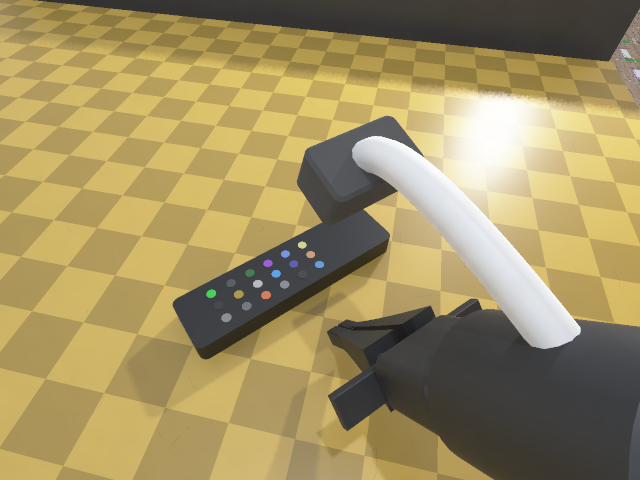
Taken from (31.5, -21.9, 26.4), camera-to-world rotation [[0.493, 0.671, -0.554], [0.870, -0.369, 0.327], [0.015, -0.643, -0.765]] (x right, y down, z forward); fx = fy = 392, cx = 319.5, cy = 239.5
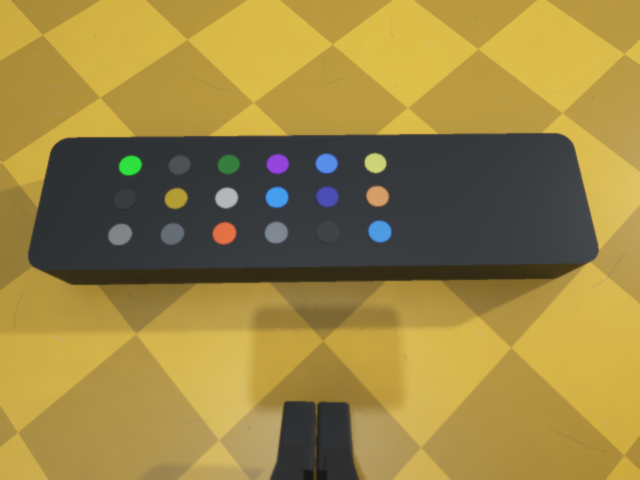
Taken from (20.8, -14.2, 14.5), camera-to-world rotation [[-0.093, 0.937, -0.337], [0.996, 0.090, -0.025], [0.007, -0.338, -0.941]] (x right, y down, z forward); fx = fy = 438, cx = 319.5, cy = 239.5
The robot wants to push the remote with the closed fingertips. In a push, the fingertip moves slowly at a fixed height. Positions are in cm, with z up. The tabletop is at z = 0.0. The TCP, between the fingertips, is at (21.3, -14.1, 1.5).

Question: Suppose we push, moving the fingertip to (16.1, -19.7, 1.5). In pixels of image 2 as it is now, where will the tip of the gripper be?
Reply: (158, 222)

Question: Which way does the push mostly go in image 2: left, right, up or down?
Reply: up

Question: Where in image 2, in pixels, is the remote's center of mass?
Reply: (314, 208)

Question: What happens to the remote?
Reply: It slides, and turns clockwise by about 10° (seen from above).

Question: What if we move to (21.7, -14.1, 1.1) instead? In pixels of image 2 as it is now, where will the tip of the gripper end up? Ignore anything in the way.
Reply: (315, 429)
